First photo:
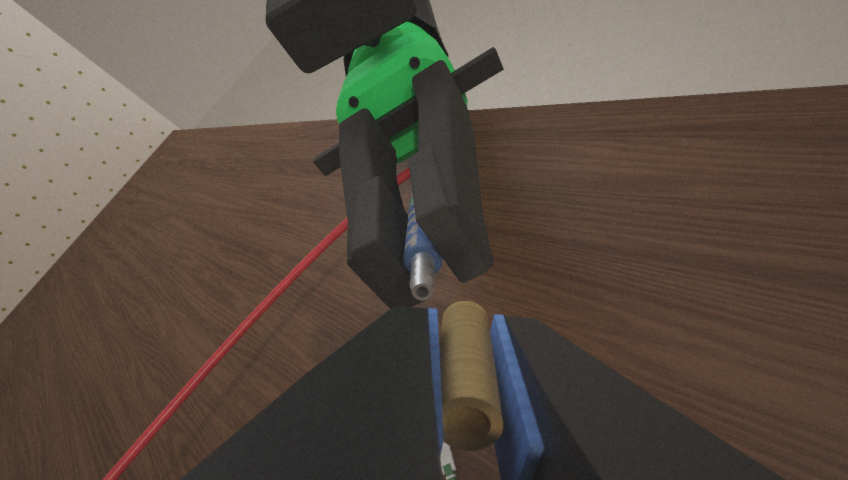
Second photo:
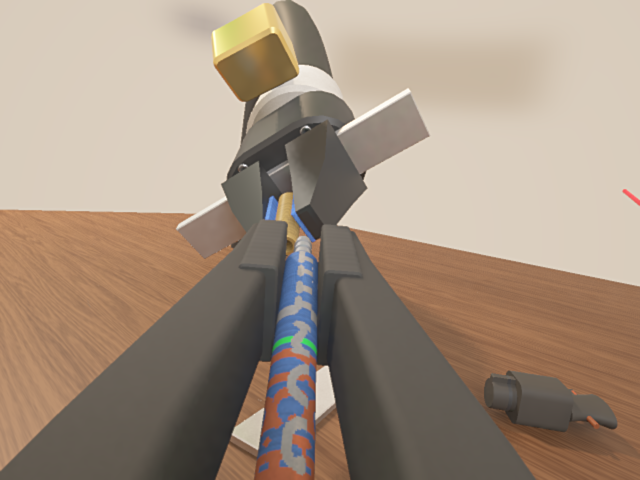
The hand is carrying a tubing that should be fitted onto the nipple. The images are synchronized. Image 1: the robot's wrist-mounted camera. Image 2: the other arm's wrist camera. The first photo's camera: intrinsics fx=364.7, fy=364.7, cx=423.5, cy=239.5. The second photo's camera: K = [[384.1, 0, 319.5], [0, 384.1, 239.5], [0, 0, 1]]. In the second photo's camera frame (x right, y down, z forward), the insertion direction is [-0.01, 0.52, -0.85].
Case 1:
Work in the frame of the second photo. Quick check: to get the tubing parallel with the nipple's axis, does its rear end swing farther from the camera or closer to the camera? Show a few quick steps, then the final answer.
Leading end at (284, 245)
20 mm back along its center line: (289, 212)
If it were straight, that would be at (288, 219)
The difference has a component of 7.4 px closer to the camera
At about 2.22 px/mm, that's 7.4 / 2.22 = 3.3 mm
Its rear end leans asin(3.3 / 20) = 9° that way, so its leading end points farther from the camera
Final answer: Farther
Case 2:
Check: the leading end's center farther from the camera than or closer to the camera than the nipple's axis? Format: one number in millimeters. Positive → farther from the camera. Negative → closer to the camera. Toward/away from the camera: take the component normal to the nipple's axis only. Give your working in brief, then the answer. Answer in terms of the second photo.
The second photo: leading end at (284, 245), nipple at (303, 241)
The first photo: leading end at (465, 320), nipple at (422, 292)
Let g be the gap along the axis, d the offset away from the second photo's camera, and s the offset to the right in the second photo
s ≈ -6.3 mm
In the second photo it looks -2.0 mm out along the axis: 0.52 g - 0.85 d - 0.04 s = -2.0
In the first photo it looks 5.7 mm out along the axis: 0.58 g + 0.68 d + 0.45 s = 5.7
Solving: g = 6.8 mm, d = 6.8 mm
Final answer: 6.8
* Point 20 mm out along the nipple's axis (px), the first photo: (420, 360)
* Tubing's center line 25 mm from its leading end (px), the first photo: (467, 414)
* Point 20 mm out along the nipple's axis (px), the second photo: (305, 213)
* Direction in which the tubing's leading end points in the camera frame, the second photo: [-0.02, 0.65, -0.76]
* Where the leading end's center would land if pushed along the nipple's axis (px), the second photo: (282, 256)
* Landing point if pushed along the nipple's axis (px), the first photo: (462, 300)
